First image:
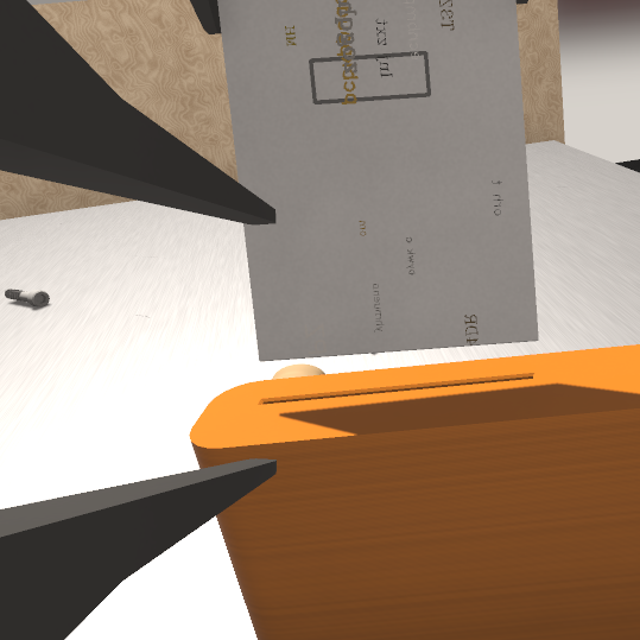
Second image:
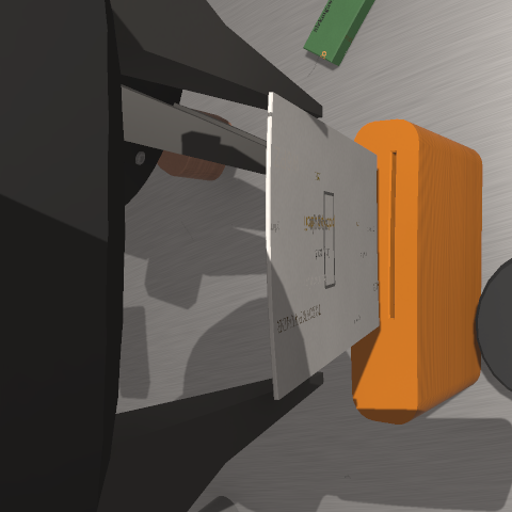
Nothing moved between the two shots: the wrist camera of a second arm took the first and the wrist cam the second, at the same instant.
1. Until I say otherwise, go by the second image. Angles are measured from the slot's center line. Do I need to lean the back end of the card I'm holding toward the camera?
No.

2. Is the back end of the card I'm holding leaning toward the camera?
Yes.

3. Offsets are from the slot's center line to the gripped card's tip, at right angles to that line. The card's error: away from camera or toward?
Away from the camera.

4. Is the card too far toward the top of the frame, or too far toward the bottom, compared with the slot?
Too far toward the bottom

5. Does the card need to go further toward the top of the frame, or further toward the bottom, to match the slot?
Further toward the top
